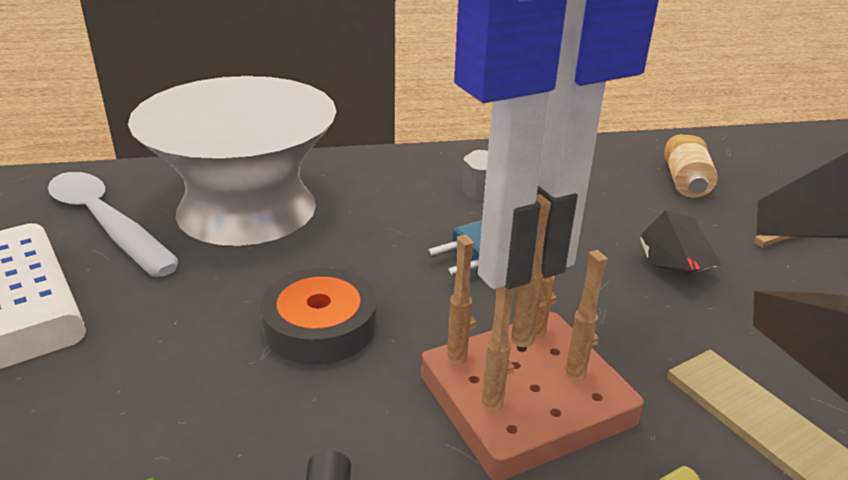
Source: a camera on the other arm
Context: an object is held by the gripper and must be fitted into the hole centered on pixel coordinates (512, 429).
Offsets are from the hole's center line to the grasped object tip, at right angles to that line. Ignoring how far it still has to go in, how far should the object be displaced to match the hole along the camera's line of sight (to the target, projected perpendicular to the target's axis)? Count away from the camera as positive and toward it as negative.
-14 mm
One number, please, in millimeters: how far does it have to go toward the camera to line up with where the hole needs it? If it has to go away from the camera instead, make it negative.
+14 mm
